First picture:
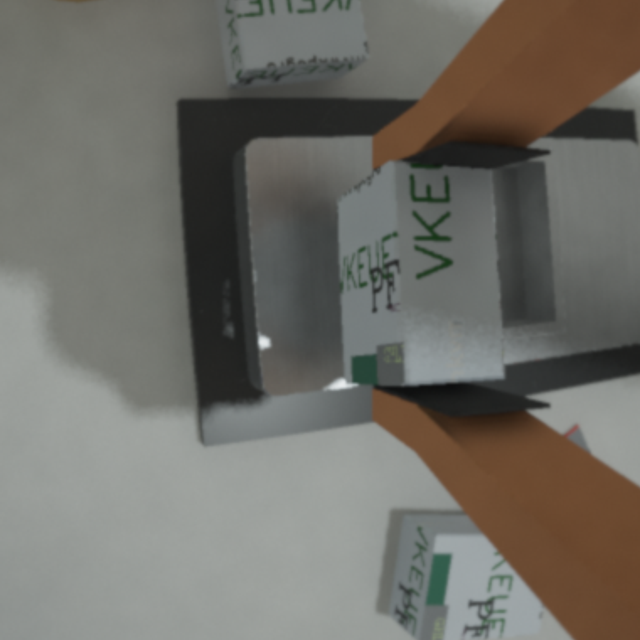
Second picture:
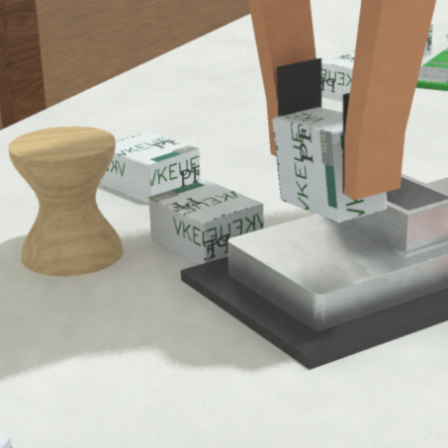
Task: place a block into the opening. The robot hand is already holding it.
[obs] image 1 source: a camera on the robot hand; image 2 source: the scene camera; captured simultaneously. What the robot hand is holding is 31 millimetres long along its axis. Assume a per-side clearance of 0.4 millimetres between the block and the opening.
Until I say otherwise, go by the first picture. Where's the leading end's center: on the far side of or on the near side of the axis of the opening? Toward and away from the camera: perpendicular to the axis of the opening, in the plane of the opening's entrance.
Near side
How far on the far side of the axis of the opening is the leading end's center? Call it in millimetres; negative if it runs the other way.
-35.3
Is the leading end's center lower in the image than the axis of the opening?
Yes
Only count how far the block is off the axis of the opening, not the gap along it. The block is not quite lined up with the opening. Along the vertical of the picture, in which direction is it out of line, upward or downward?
Downward
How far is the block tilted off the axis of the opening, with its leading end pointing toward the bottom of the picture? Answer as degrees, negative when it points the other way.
7
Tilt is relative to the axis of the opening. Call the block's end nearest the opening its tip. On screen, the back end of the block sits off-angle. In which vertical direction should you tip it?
Down
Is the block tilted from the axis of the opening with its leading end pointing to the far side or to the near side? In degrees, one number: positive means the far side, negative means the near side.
2
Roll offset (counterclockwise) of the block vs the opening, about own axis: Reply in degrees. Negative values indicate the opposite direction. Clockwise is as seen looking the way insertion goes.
-4
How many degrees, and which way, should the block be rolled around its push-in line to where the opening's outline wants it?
4° counterclockwise.
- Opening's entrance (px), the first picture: (515, 243)
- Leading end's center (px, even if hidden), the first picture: (385, 290)
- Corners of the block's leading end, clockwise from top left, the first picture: (339, 202), (421, 205), (430, 377), (346, 381)
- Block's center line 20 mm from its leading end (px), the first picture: (424, 278)
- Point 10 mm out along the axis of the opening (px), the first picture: (539, 241)
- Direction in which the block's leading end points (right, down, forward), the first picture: [-0.37, 0.12, 0.92]
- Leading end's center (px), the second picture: (332, 205)
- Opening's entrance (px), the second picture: (395, 188)
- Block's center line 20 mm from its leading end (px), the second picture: (327, 149)
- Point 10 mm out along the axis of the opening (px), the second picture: (396, 163)
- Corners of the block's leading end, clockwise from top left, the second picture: (282, 201), (325, 189), (384, 209), (339, 222)
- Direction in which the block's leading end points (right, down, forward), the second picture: [0.13, 0.93, 0.35]
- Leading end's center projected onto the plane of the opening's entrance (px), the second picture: (331, 217)
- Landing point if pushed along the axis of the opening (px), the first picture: (376, 290)
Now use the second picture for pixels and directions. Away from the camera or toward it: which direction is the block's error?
Toward the camera.
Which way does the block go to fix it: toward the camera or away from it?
Away from the camera, 29.0 mm.
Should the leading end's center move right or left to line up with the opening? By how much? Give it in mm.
22.2 mm right
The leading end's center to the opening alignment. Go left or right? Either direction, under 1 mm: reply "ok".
Right
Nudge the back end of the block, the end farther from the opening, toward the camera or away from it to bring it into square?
Toward the camera
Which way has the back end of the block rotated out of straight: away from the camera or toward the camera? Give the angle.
Away from the camera, 5°
